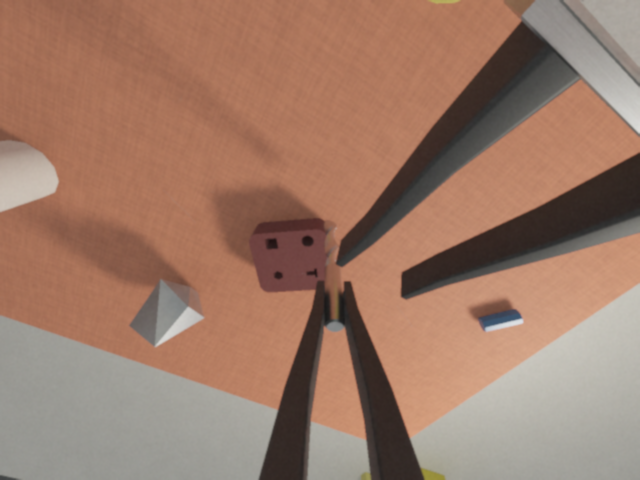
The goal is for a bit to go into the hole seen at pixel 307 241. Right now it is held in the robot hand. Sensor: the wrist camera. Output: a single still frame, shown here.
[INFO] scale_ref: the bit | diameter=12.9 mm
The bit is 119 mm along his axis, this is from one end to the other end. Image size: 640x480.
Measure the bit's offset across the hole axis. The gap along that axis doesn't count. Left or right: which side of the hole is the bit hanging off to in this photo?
right
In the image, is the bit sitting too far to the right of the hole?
Yes
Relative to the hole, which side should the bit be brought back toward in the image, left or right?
Left
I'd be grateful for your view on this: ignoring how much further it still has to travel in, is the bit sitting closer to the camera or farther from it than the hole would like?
closer
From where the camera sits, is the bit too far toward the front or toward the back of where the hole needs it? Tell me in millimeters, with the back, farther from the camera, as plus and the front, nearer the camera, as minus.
-27.3 mm
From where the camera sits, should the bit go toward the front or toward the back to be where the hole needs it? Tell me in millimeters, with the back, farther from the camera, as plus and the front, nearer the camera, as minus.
+27.3 mm
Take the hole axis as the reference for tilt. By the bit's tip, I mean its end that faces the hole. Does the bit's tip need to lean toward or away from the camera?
It needs to lean away from the camera.
